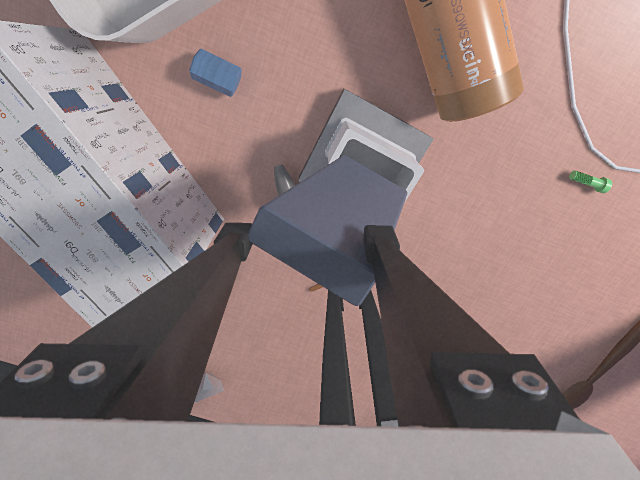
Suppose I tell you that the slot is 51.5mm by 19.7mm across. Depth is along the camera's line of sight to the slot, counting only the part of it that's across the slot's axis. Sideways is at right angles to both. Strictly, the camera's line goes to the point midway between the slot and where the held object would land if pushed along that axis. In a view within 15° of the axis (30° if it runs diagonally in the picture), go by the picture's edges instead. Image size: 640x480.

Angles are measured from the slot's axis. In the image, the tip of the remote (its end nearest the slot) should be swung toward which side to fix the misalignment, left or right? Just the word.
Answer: left
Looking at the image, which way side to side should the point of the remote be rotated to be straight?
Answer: Left
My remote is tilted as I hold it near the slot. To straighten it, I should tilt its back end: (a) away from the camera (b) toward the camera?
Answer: a
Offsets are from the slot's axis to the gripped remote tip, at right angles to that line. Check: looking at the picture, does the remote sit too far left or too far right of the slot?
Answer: Too far left
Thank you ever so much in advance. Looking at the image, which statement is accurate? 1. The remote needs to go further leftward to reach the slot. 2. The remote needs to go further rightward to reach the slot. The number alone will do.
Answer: 2
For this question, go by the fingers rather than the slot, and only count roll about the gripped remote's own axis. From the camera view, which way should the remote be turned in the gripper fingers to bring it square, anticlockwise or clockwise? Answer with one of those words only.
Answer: anticlockwise
